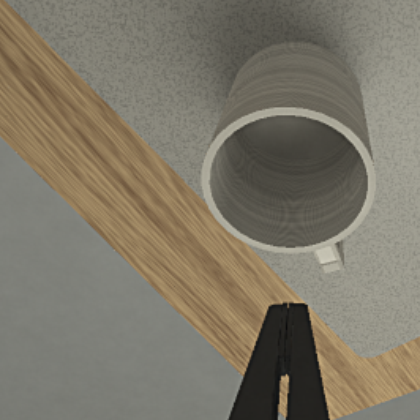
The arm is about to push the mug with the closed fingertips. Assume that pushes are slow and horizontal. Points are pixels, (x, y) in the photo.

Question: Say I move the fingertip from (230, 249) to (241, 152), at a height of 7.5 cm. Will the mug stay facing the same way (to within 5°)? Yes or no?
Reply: No
